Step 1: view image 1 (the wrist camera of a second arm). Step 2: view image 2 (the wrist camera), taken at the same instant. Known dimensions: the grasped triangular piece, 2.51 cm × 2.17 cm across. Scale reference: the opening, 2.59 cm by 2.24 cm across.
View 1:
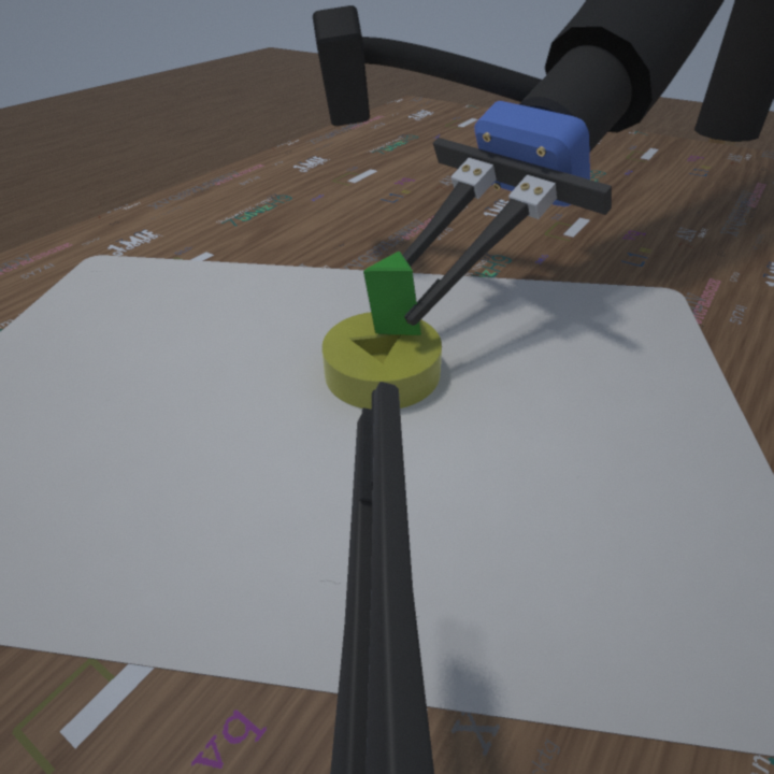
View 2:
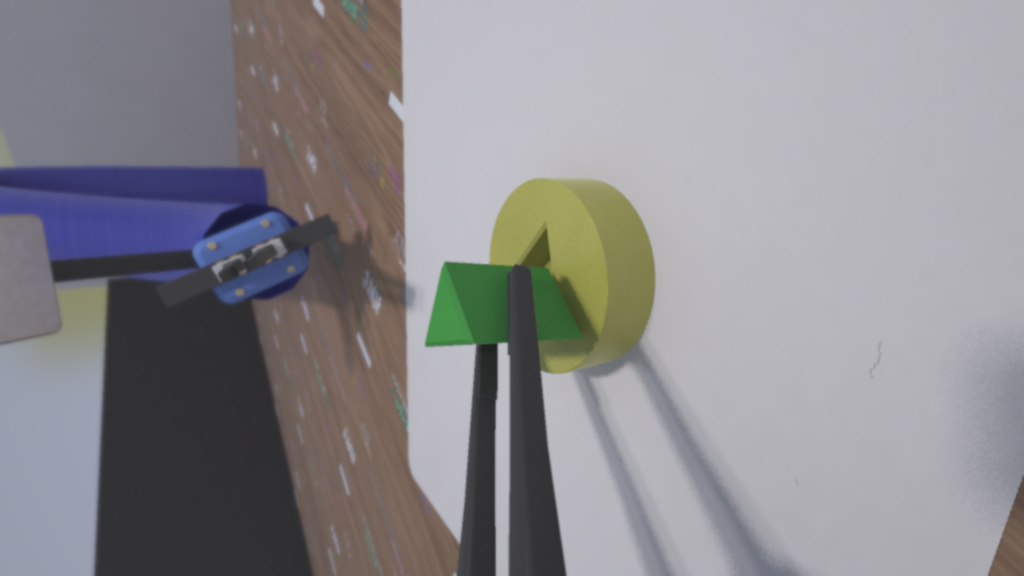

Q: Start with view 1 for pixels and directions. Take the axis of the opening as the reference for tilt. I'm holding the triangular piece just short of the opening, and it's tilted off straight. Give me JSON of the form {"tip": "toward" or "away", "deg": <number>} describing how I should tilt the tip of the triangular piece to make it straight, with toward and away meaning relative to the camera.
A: {"tip": "away", "deg": 3}
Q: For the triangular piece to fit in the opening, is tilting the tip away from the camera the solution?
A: Yes
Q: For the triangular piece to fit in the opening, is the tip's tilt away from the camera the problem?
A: No
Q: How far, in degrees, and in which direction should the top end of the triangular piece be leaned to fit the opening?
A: 8° to the right
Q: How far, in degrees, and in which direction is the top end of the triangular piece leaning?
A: 8° to the left
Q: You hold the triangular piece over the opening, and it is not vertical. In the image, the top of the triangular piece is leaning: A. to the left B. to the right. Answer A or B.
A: A
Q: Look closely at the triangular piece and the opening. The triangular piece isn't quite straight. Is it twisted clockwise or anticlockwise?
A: anticlockwise
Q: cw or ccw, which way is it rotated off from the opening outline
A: ccw
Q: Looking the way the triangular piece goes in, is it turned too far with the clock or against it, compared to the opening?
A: Against it
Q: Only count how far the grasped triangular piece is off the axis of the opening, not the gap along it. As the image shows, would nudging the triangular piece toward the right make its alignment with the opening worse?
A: Yes
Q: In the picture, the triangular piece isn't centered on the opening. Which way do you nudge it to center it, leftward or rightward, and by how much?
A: Leftward, 13 mm
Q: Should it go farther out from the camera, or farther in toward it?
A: Farther in toward the camera, 11 mm.
